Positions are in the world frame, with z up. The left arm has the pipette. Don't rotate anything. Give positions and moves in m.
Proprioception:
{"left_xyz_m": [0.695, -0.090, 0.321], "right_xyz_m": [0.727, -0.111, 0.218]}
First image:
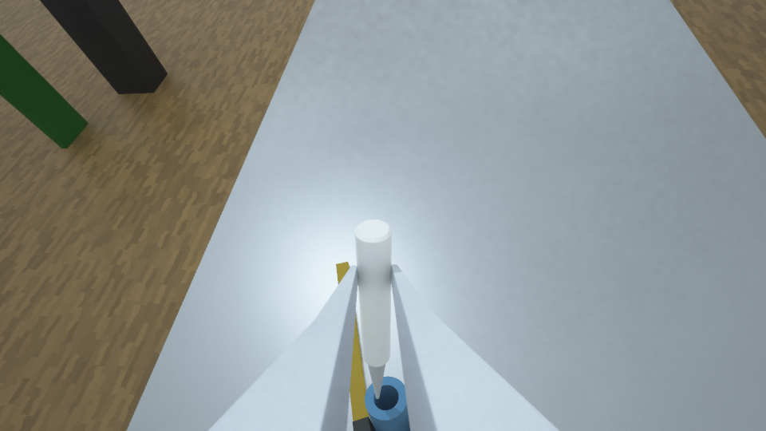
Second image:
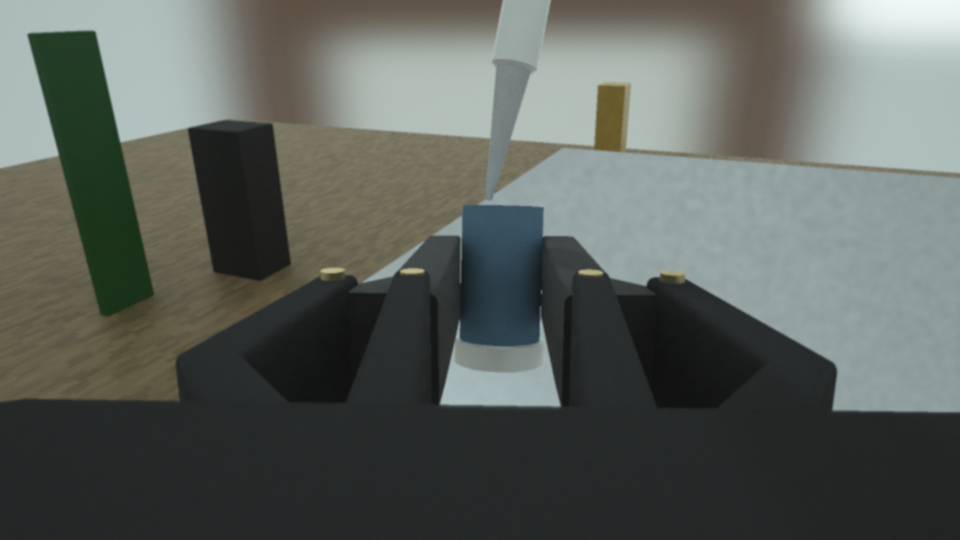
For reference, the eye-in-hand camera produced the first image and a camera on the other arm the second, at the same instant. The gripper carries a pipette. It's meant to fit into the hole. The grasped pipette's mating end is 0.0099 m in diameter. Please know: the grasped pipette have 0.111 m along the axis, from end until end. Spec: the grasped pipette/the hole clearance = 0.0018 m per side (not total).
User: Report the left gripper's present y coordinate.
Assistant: -0.090
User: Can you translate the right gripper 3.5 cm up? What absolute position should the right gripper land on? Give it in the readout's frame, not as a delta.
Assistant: [0.727, -0.111, 0.253]
